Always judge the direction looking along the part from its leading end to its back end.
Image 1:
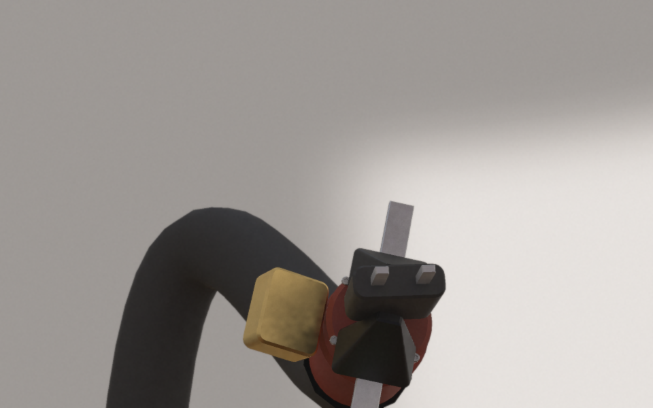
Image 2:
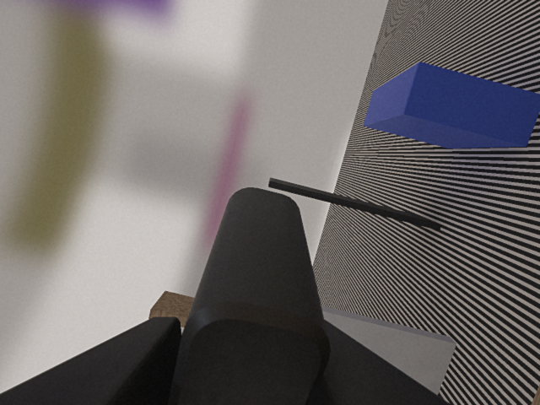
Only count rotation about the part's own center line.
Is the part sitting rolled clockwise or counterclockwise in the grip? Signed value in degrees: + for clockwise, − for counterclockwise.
-14.5
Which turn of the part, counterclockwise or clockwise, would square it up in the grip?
Clockwise
